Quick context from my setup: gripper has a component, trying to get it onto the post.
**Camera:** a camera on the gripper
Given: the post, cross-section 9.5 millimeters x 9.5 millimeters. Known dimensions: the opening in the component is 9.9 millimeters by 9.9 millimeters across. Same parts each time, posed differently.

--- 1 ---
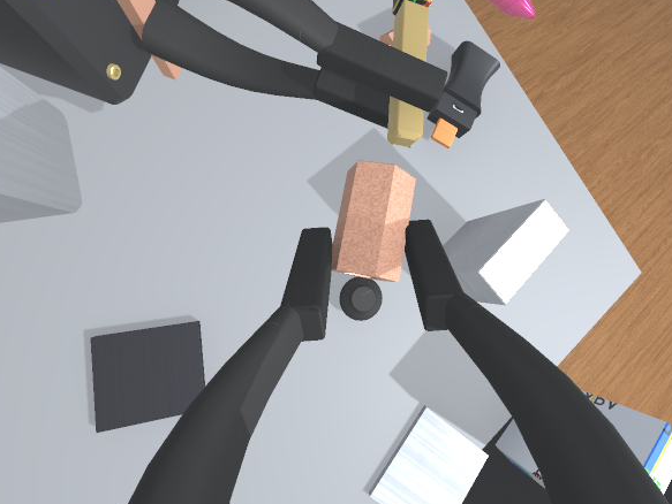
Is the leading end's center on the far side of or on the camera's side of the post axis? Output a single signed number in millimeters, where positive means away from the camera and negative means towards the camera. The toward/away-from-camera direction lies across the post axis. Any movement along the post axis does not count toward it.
-3.2
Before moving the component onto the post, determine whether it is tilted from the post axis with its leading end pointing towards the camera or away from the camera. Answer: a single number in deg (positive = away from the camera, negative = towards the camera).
2
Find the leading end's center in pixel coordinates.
(381, 174)
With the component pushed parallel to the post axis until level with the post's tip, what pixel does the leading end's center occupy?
(383, 137)

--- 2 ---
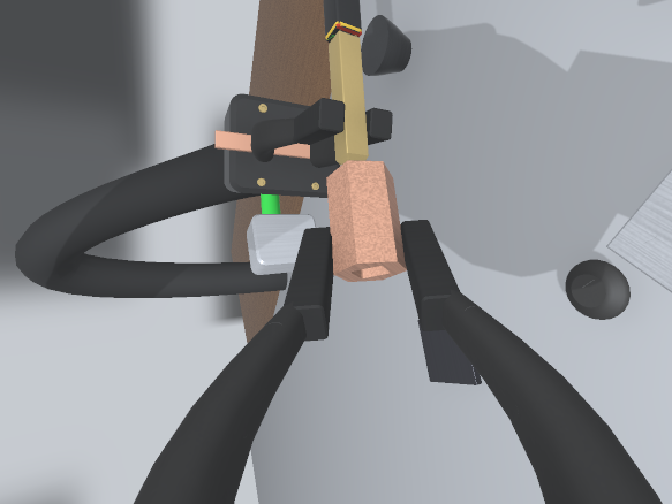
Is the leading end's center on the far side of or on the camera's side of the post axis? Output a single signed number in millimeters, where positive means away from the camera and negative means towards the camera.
-12.4
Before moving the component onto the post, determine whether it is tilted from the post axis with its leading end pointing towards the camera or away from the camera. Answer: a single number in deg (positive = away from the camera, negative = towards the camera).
16
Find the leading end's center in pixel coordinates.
(360, 177)
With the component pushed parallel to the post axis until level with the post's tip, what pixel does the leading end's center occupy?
(358, 151)

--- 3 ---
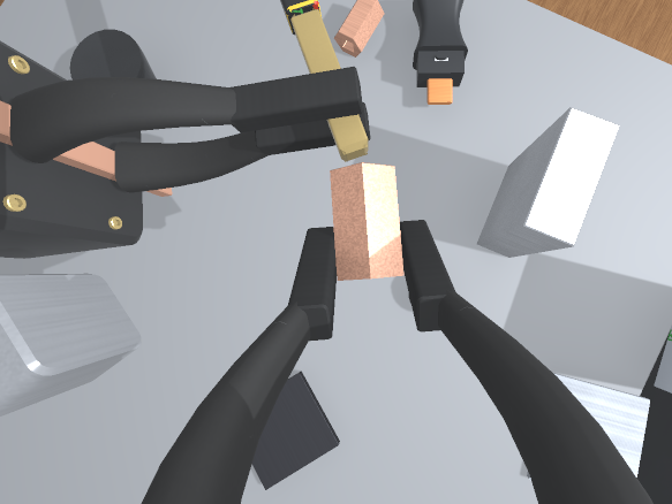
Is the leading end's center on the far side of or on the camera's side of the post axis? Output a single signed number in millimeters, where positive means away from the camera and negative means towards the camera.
2.2
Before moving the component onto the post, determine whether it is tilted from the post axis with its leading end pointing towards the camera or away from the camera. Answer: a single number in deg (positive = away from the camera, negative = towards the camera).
-2
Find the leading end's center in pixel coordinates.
(362, 173)
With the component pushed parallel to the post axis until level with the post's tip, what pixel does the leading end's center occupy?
(356, 157)

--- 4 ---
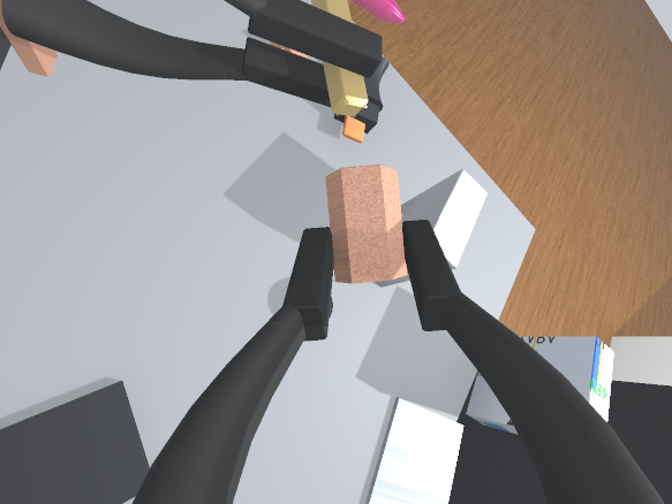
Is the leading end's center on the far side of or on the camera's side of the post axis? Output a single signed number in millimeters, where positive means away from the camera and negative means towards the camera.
-2.3
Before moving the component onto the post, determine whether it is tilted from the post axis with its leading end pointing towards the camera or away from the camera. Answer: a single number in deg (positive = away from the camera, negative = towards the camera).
-9
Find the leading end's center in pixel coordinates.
(361, 172)
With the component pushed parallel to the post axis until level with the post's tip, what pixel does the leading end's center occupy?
(348, 107)

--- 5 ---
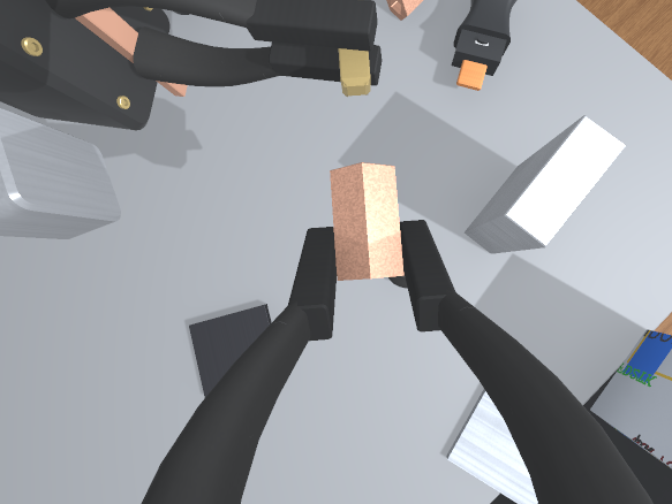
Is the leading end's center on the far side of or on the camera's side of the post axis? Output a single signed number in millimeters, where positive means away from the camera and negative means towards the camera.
0.0
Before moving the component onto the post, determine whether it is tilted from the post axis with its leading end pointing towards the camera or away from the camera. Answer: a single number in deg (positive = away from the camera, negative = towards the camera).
0
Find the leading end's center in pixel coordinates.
(362, 173)
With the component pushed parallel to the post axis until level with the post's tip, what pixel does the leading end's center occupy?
(356, 90)

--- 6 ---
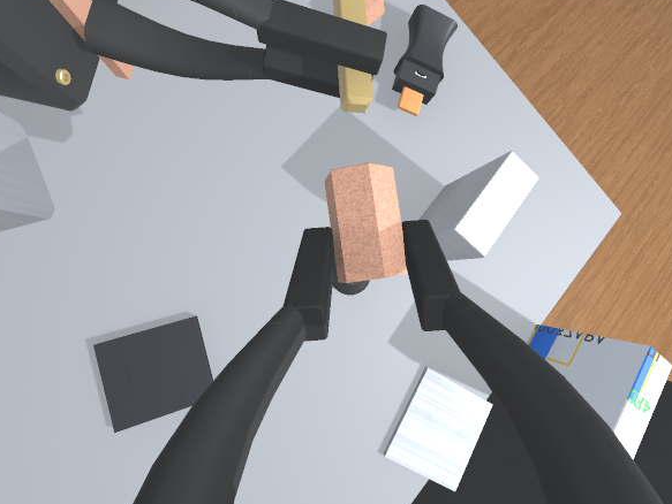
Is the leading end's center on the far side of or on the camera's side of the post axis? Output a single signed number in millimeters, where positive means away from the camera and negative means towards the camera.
-8.0
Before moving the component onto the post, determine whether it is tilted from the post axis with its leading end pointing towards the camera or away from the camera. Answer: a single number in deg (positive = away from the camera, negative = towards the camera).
-1
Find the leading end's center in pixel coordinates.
(357, 173)
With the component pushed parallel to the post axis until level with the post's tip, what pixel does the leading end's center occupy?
(352, 97)
